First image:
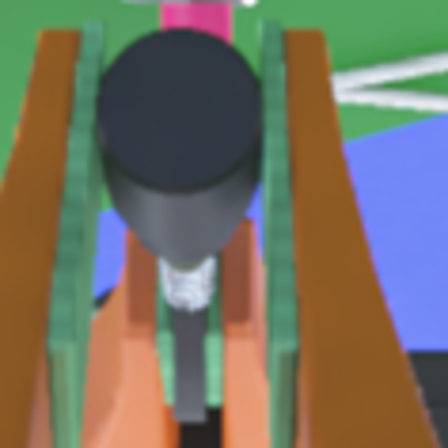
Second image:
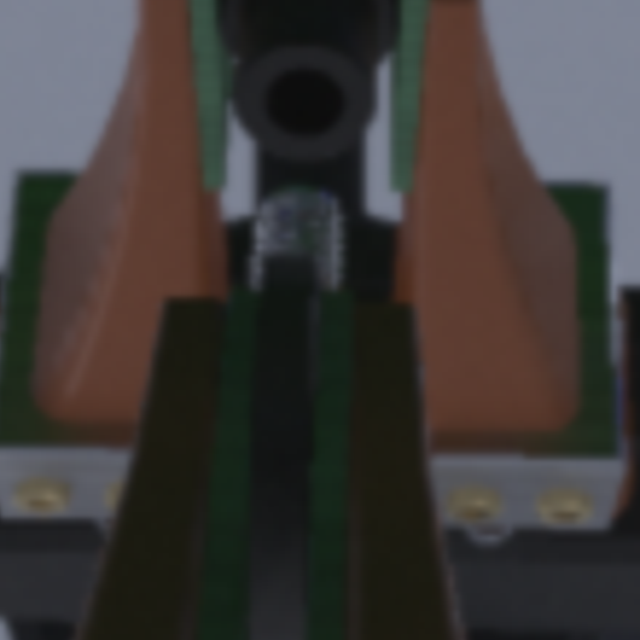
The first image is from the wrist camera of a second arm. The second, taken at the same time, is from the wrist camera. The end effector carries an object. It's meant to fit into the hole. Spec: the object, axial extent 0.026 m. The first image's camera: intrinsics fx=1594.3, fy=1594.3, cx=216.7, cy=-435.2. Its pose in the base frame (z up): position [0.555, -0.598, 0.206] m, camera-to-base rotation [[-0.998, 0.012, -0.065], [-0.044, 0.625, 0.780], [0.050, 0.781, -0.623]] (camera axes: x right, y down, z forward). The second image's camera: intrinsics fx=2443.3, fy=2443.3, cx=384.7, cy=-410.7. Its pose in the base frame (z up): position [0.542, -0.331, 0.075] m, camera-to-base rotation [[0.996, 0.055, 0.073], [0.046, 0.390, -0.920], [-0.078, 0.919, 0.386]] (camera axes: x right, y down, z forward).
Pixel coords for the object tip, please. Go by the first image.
(186, 247)

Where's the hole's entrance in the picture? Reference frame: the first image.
(184, 207)

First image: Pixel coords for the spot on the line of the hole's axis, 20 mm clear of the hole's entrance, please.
(187, 272)

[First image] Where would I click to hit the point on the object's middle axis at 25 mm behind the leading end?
(191, 318)

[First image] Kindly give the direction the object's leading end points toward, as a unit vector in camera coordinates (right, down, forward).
[0.00, -0.62, -0.78]

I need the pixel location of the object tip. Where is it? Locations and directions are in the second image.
(299, 219)

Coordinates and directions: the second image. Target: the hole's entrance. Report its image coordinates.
(304, 102)

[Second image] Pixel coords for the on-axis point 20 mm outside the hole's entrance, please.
(294, 311)

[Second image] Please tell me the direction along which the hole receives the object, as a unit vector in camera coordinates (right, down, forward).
[0.00, -0.38, 0.92]

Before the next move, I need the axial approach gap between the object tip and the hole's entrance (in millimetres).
12 mm

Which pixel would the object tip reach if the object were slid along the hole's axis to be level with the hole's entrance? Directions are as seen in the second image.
(304, 103)

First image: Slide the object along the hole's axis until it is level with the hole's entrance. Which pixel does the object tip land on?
(184, 208)

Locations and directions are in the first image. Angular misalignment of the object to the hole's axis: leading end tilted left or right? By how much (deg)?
0 deg

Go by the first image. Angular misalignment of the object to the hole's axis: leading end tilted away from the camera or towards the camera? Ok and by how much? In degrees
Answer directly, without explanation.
0 deg
